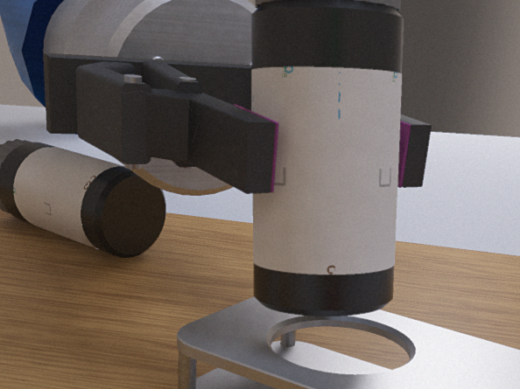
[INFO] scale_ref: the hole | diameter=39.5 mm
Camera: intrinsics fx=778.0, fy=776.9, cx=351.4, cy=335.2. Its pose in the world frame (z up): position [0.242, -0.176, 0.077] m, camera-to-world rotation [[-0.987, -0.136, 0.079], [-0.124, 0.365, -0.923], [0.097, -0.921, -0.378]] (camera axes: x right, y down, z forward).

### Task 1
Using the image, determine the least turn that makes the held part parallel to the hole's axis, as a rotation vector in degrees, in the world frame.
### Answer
[-7, -5, 0]
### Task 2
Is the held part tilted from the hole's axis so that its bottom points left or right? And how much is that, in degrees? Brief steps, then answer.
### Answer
Bottom at (323, 301)
50 mm back along its center line: (326, 113)
If it were straight, that would be at (340, 115)
The difference has a component of 14.3 px left
At about 3.93 px/mm, that's 14.3 / 3.93 = 3.6 mm
Its top leans asin(3.6 / 50) = 4° that way, so its bottom points right
=> Right, 4°
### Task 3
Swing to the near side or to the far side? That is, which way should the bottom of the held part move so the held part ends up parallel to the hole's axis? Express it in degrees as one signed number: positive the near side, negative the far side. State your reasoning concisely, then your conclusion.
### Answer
If it were straight, the held part would be seen about 70° from end-on
It's seen about 77° from end-on
Its top leans 77 - 70 = 7° to the far side, so its bottom points to the near side
=> -7
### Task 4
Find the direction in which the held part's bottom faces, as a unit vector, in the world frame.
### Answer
[-0.09, 0.12, -0.99]
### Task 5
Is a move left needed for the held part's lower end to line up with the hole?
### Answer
No
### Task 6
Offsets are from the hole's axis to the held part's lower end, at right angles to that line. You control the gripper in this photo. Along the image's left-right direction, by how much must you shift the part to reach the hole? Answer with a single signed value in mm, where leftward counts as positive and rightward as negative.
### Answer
-6.0 mm
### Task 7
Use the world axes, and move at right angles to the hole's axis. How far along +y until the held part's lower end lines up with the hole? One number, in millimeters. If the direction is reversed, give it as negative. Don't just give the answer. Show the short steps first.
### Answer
Move right ≈ 6.0 mm, along [-0.99, -0.11, 0.00]
Move to the far side ≈ -0.8 mm, along [0.11, -0.99, 0.00]
y: 6.0 × -0.11 + -0.8 × -0.99 = 0.1 mm
=> 0.1
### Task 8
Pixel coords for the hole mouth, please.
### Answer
(341, 341)
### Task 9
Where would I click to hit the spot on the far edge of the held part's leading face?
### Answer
(326, 289)
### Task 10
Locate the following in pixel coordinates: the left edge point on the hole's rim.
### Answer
(271, 335)
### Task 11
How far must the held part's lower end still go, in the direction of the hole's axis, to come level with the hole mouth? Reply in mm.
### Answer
11.0 mm
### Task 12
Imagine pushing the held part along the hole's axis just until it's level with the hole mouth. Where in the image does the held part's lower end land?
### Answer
(320, 338)
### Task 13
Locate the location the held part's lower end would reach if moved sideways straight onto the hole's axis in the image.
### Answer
(345, 305)
